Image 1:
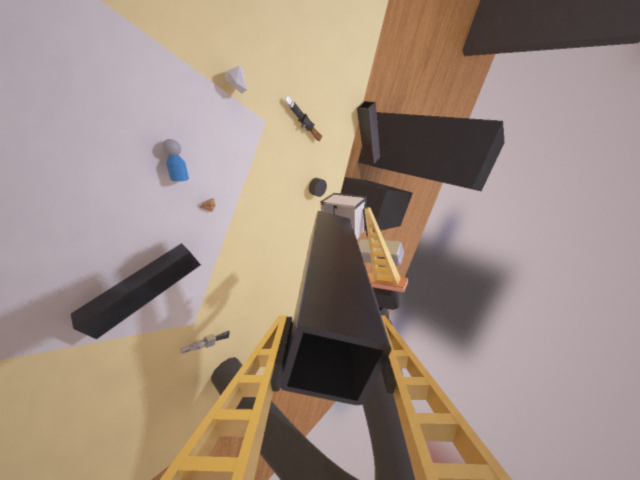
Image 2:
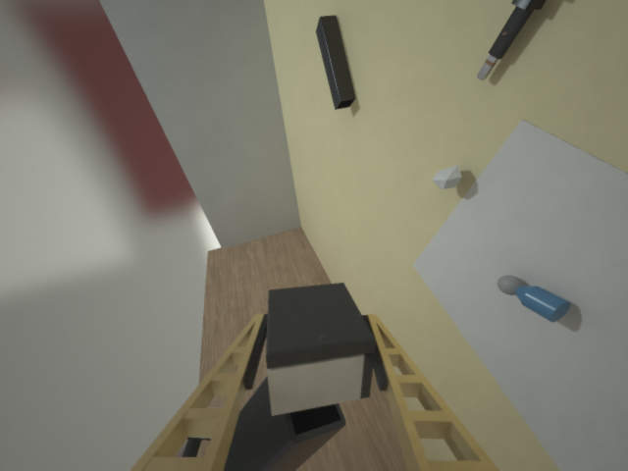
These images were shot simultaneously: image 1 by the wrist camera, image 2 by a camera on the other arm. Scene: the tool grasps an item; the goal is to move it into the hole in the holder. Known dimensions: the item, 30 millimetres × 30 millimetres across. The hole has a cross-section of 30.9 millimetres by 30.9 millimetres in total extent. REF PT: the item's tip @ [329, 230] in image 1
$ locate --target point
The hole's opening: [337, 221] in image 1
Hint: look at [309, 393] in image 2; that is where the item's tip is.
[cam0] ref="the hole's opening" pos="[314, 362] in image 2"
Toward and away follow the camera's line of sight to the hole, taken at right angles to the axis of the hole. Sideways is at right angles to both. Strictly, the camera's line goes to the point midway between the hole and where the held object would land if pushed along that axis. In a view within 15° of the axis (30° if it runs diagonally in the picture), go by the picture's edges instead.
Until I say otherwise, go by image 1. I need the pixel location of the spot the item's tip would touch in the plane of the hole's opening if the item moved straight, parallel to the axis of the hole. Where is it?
[339, 221]
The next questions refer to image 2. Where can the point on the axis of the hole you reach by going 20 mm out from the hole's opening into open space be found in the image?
[314, 394]
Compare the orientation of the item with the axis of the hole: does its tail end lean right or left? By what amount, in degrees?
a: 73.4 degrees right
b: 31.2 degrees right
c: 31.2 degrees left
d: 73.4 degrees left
c
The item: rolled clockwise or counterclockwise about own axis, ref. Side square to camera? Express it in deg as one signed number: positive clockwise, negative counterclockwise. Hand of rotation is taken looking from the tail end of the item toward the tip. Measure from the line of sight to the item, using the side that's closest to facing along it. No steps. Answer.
-24.8
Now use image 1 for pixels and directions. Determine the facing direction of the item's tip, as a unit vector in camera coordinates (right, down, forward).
[0.03, -0.38, 0.92]
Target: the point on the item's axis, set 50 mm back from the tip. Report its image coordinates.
[330, 255]
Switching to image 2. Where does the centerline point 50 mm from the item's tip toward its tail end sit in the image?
[261, 445]
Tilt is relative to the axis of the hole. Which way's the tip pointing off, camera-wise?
Toward the camera.
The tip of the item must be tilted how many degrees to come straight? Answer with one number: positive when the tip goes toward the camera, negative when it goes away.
-3.5°
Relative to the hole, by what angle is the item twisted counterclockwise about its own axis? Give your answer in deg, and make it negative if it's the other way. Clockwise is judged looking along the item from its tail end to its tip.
-17.1
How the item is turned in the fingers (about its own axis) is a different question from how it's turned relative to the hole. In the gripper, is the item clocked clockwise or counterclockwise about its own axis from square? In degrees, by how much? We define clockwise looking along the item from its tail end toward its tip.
Clockwise, 16.4 degrees
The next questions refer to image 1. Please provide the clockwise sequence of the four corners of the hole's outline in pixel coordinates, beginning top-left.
[322, 203], [352, 208], [352, 238], [324, 232]
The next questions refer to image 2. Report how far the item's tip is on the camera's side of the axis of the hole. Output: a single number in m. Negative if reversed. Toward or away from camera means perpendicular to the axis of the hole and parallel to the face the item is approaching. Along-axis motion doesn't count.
0.0005
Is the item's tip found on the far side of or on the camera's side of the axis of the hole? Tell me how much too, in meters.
Camera's side, 0.0005 m
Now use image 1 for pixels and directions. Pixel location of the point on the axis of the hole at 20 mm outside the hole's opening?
[326, 230]
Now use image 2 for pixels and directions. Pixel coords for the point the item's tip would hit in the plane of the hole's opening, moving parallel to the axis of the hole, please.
[308, 363]
